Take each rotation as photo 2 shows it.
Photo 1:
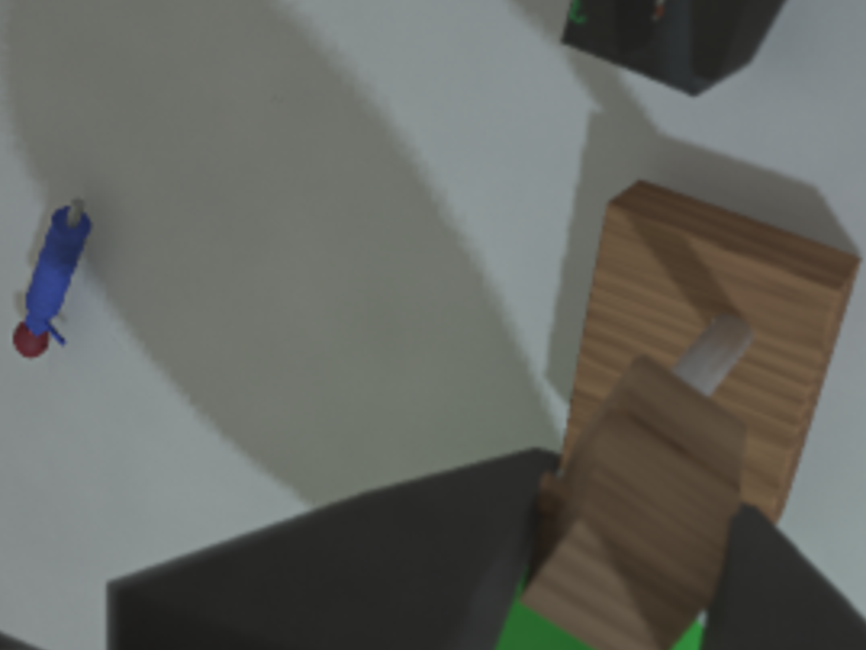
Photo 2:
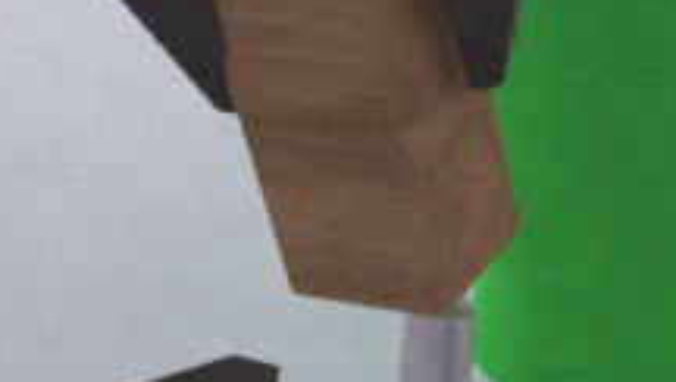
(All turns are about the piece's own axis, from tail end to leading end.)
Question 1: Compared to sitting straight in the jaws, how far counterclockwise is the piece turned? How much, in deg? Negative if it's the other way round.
-20.5
